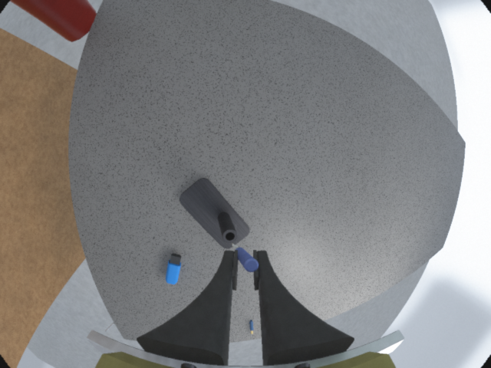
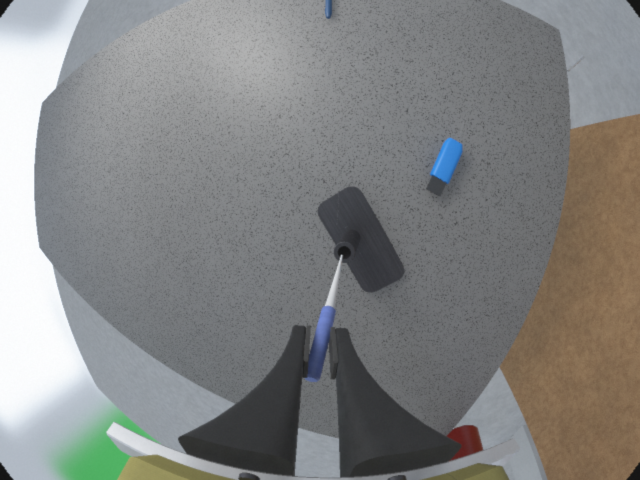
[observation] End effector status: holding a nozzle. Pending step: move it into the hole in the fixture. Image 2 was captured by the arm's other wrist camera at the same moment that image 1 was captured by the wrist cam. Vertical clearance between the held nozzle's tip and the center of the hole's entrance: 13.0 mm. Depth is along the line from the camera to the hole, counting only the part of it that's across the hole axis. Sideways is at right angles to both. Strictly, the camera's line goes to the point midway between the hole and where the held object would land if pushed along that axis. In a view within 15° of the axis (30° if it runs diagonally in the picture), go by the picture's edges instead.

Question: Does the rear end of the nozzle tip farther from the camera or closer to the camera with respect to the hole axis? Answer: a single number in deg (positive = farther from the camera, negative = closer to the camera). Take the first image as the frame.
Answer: -22.7
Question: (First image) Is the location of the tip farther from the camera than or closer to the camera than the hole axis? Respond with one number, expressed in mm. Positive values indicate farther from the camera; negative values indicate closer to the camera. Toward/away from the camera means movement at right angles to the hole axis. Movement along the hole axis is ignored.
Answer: +1.4
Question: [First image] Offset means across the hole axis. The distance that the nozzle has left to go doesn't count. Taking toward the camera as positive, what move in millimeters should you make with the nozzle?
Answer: 1.4 mm
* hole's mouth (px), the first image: (230, 236)
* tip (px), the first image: (232, 243)
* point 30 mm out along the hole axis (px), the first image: (235, 251)
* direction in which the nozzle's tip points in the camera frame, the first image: [-0.18, 0.18, 0.97]
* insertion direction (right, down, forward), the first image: [-0.23, -0.21, 0.95]
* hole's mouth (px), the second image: (344, 252)
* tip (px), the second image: (341, 255)
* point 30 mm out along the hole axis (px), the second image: (337, 265)
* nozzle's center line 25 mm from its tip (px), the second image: (335, 280)
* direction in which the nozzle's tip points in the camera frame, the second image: [0.21, -0.58, 0.79]
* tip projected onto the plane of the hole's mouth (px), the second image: (344, 250)
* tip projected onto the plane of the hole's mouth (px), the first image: (230, 237)
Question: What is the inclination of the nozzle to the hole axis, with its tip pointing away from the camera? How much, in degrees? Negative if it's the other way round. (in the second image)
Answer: -21.0
